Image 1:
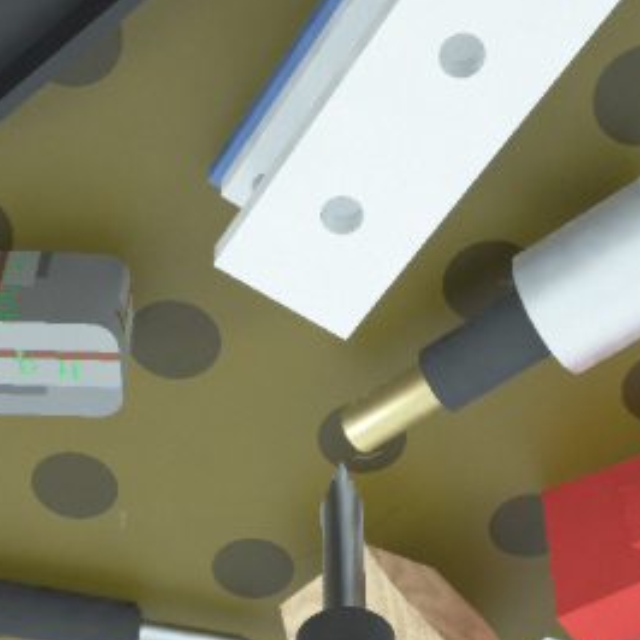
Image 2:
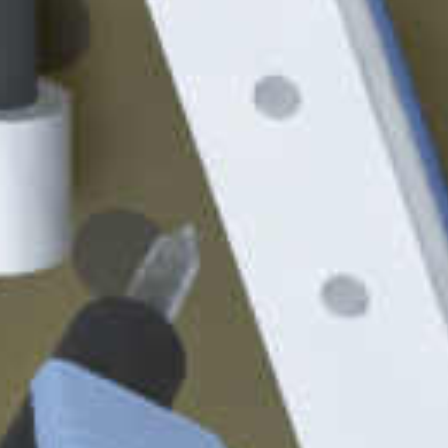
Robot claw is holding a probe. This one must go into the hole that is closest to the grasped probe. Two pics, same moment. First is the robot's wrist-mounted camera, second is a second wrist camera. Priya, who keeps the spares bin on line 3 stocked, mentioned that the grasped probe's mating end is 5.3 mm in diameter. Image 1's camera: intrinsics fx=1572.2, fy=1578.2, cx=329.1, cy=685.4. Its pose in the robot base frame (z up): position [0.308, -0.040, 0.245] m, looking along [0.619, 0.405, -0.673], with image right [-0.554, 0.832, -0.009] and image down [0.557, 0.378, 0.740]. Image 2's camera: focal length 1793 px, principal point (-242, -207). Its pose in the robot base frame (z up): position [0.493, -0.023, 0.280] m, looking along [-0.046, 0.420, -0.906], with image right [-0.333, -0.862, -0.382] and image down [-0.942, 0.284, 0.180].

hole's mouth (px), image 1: (342, 215)
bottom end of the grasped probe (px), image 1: (340, 465)
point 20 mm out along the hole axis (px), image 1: (341, 290)
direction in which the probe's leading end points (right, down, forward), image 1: [-0.01, -0.76, 0.65]
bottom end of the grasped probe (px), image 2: (188, 228)
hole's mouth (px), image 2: (276, 97)
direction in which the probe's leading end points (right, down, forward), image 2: [0.42, -0.18, 0.89]
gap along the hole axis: 53.5 mm
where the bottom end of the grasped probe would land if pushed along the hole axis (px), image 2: (251, 77)
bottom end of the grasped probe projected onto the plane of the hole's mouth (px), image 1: (342, 241)
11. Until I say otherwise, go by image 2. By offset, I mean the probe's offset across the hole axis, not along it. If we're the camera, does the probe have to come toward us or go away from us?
away from us
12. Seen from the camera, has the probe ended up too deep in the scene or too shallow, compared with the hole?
Too shallow
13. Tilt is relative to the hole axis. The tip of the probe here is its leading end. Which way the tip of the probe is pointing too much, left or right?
It points too much to the right.
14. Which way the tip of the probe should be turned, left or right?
It should be turned to the left.
